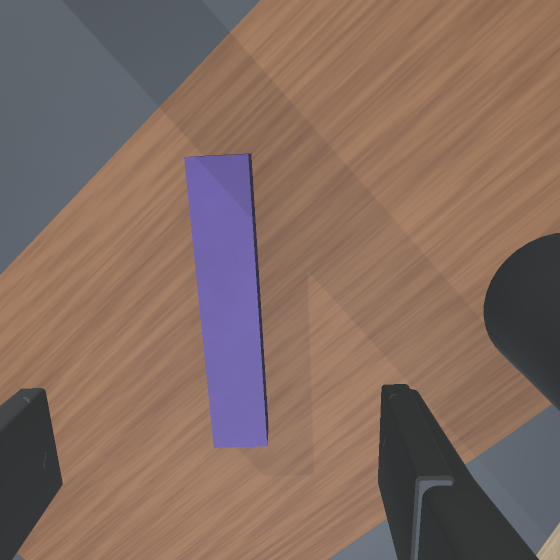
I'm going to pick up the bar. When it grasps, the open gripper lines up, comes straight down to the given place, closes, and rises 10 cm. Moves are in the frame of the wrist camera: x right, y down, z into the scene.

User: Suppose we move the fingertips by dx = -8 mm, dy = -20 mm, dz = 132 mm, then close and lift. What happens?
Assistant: It's held firmly, and lifts cleanly.
